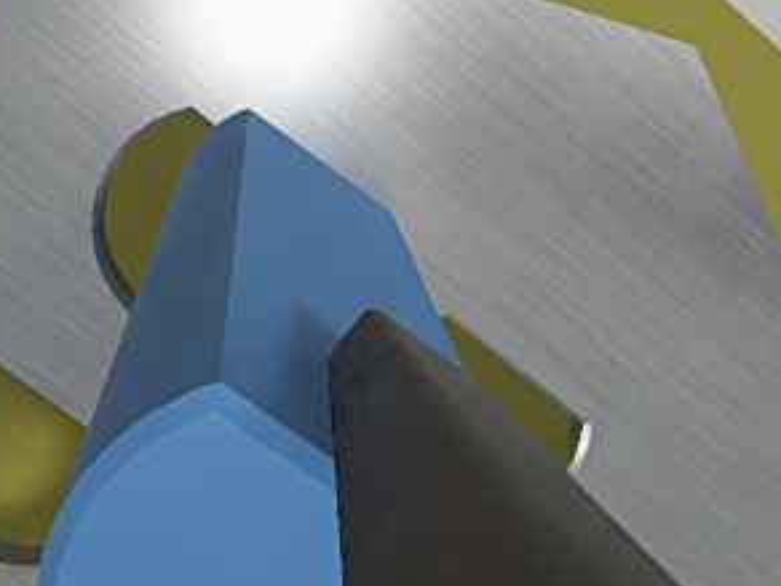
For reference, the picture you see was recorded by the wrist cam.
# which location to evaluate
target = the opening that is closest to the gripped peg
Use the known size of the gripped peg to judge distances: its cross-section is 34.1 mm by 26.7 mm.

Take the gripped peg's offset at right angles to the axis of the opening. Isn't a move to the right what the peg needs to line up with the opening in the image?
No
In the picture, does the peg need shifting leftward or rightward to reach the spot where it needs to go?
It needs shifting leftward.
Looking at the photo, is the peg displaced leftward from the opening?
No
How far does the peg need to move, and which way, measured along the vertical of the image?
3.7 mm toward the bottom
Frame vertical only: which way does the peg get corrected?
Toward the bottom
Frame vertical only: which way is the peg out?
Toward the top
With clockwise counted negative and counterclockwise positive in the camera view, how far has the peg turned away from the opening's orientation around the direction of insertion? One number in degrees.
+2°
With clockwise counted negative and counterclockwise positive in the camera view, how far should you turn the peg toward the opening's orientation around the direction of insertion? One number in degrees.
-2°
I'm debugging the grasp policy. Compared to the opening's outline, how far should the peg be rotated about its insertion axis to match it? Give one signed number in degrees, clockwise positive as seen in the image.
2°
